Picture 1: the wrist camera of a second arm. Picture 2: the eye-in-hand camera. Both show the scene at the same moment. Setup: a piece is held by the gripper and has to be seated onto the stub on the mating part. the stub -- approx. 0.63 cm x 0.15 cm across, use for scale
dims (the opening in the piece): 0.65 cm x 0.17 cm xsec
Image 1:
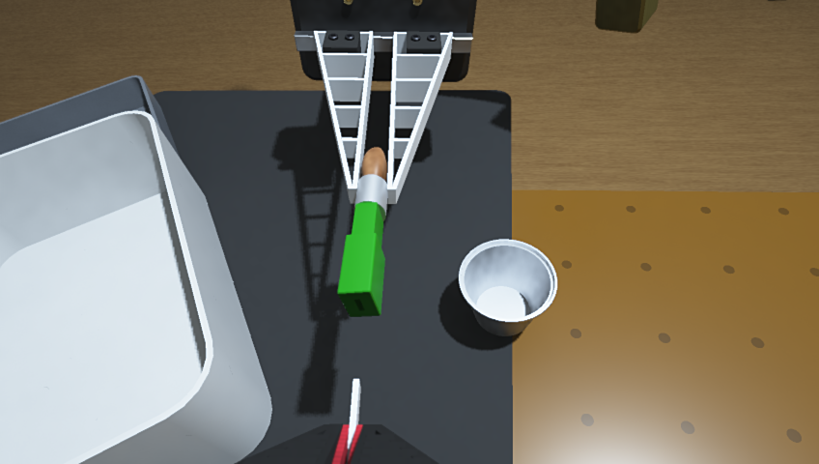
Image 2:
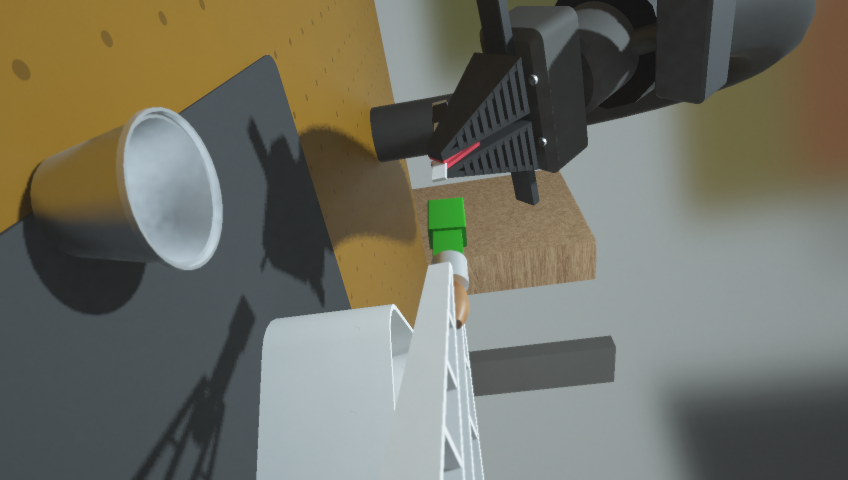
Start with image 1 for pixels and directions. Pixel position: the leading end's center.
[359, 305]

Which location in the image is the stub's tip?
[357, 383]

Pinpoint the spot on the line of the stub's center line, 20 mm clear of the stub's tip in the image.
[362, 317]

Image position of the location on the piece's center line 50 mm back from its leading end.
[373, 183]

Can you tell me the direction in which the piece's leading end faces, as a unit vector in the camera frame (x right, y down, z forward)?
[-0.03, 0.78, -0.63]

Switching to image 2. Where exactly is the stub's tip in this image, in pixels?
[439, 179]

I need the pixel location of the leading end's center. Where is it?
[446, 208]

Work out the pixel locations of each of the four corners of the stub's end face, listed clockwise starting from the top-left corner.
[432, 179], [445, 176], [446, 179], [432, 182]

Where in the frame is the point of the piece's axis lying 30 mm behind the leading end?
[448, 253]

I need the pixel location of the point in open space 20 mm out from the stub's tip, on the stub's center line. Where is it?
[438, 205]

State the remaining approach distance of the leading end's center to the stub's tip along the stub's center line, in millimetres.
22 mm

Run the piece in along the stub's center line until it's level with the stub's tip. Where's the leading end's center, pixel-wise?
[445, 179]

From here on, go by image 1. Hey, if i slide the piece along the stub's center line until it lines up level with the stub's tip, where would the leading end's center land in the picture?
[353, 379]

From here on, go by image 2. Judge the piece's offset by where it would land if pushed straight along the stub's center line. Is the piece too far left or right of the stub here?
right

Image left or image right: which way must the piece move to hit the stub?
Image left

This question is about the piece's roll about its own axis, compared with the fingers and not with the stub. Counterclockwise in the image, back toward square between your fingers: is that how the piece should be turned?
Yes

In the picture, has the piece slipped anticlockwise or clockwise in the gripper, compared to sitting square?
clockwise

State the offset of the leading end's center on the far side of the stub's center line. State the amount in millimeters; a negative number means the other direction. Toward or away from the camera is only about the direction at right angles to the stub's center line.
0

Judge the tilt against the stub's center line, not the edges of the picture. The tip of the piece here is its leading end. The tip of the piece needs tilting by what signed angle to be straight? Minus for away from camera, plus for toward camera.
+2°

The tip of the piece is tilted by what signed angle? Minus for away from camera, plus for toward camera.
-2°

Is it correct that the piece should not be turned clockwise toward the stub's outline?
Yes

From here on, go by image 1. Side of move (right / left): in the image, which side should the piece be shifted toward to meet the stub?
Right

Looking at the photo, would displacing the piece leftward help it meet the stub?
No

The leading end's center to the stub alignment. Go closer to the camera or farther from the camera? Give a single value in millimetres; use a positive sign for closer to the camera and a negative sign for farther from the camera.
-3

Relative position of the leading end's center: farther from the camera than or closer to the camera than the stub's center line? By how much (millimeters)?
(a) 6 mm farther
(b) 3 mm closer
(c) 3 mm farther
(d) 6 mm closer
b
